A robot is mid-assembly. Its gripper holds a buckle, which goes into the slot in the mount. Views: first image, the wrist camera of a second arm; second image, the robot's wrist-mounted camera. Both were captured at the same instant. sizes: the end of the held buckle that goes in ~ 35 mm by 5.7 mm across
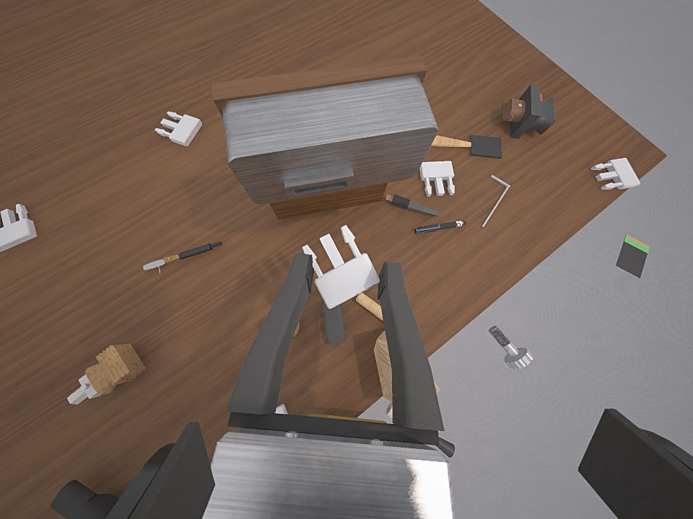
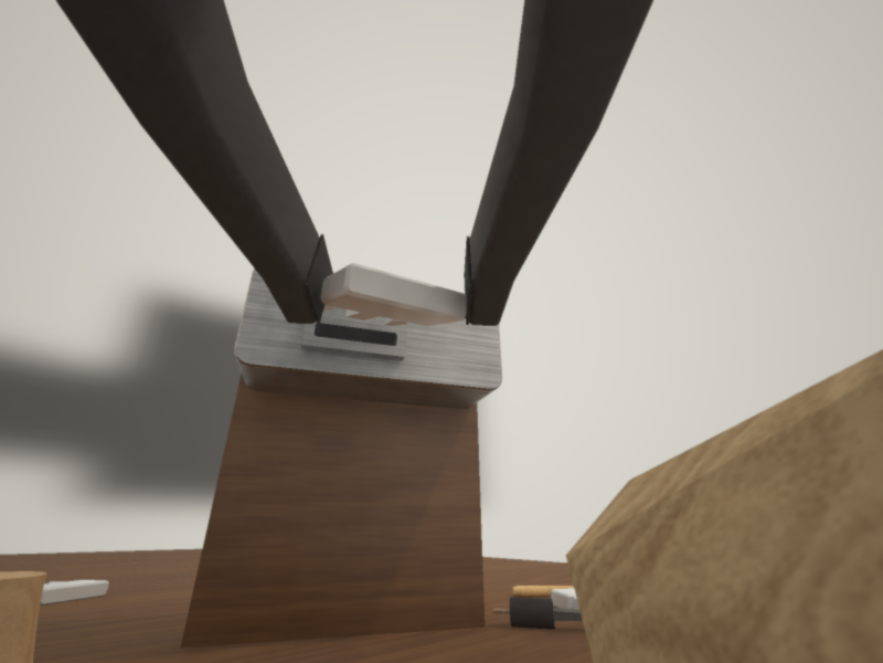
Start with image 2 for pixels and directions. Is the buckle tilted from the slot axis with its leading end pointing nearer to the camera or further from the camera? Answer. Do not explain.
Further
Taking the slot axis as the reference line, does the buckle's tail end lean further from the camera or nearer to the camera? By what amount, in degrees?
Nearer, 15°
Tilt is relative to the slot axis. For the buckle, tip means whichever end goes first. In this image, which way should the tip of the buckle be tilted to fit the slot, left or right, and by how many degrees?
Right, 19 degrees
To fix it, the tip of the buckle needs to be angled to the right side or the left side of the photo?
It needs to be angled to the right side.
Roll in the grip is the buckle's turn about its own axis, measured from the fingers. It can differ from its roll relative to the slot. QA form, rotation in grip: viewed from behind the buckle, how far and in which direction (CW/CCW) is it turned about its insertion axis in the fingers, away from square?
7° CW
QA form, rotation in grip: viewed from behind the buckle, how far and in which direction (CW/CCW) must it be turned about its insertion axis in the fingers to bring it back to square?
7° CCW
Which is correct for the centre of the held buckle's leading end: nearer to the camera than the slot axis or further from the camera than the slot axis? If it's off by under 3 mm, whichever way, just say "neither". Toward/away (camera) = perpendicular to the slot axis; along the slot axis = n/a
Nearer
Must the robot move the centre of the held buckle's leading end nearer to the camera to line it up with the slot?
No
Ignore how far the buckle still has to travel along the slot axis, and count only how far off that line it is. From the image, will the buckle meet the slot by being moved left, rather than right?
No
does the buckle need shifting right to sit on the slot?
yes
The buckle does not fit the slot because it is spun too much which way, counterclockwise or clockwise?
counterclockwise
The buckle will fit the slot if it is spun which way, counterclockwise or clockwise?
clockwise
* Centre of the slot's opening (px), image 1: (320, 188)
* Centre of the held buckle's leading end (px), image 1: (324, 236)
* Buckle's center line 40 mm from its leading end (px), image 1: (352, 290)
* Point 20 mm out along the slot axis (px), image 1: (326, 215)
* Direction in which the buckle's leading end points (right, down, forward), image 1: [-0.46, -0.89, -0.08]
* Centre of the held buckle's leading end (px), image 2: (355, 311)
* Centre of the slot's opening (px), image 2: (357, 334)
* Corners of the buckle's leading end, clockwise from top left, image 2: (313, 294), (394, 312), (393, 326), (311, 310)
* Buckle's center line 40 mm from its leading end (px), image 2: (407, 295)
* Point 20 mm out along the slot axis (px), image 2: (363, 314)
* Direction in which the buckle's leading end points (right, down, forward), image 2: [-0.54, 0.07, 0.84]
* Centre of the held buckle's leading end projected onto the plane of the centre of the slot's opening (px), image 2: (346, 344)
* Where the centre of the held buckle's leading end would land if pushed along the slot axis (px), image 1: (315, 193)
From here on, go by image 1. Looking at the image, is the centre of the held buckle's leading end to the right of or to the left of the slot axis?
Left
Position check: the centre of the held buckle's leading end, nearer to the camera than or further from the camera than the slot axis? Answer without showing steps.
Further
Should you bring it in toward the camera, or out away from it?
In toward the camera
